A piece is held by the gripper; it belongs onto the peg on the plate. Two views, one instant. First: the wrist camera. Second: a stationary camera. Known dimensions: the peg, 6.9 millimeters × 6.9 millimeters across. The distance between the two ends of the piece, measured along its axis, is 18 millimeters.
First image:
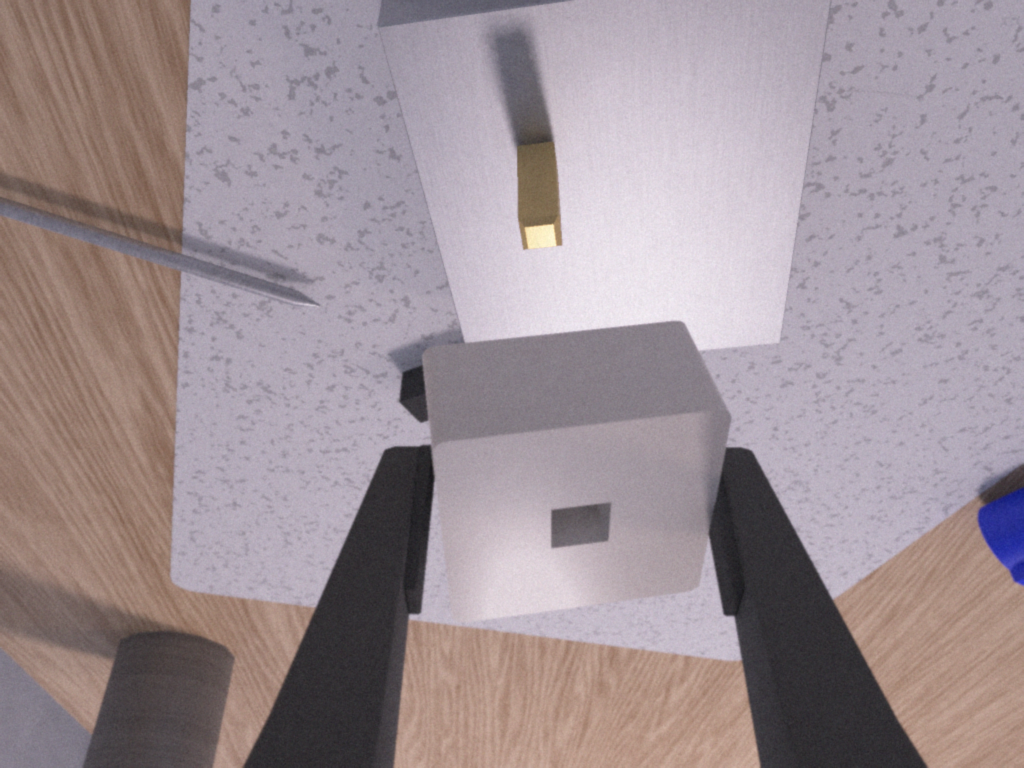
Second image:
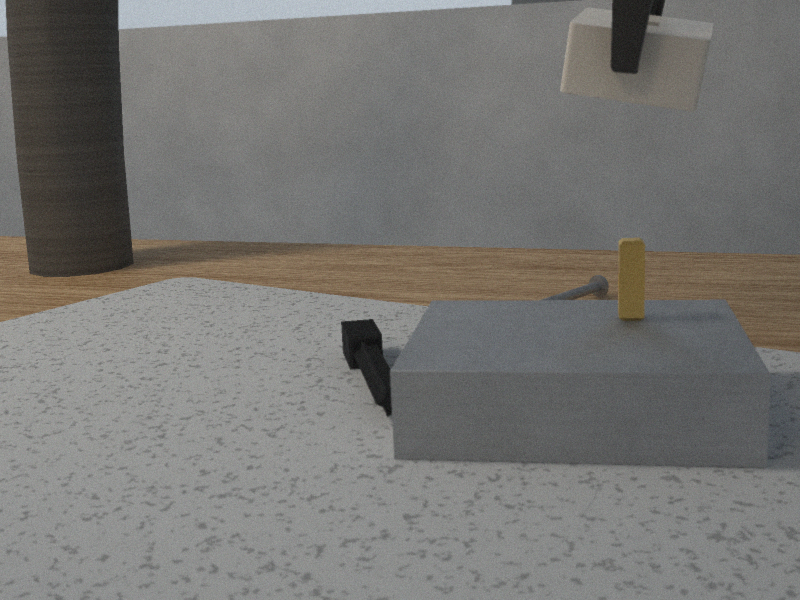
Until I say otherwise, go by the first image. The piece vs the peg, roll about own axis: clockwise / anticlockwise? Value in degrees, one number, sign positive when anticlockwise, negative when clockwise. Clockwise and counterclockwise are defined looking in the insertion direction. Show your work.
Across its leading end, its midline runs from (432, 443) to (674, 415)
Matched to the peg, that would run from (434, 455) to (675, 404)
So it's rolled about 7° clockwise
So: -7

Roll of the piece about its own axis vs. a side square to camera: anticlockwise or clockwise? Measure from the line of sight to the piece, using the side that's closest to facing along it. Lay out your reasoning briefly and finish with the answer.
Across its leading end, its midline runs from (432, 443) to (674, 415)
Square to the camera, that would run from (436, 460) to (674, 398)
So it's rolled about 11° clockwise
So: clockwise

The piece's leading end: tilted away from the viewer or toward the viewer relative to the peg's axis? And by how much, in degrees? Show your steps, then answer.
If it were straight, the piece would be seen about 54° from end-on
It's seen about 45° from end-on
Its tail end leans 54 - 45 = 9° toward the viewer, so its leading end points away from the viewer
So: away, 9°

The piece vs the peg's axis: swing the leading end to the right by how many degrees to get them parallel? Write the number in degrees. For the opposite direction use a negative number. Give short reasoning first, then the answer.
Leading end at (555, 429)
10 mm back along its center line: (568, 481)
If it were straight, that would be at (557, 490)
The difference has a component of 11.3 px to the right
At about 7.57 px/mm, that's 11.3 / 7.57 = 1.5 mm
Its tail end leans asin(1.5 / 10) = 9° that way, so its leading end points to the left
So: 9
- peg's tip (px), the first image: (540, 236)
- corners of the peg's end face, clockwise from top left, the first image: (525, 227), (553, 224), (556, 245), (528, 248)
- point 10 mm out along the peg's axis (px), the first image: (542, 277)
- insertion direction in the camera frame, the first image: [0.00, -0.77, 0.63]
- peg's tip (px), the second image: (631, 239)
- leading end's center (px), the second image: (632, 90)
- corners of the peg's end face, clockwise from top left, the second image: (622, 237), (639, 237), (641, 240), (623, 240)
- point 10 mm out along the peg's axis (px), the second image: (632, 203)
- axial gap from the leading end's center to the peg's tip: 40.7 mm
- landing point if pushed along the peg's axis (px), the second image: (631, 239)
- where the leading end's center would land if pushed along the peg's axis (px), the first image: (546, 236)
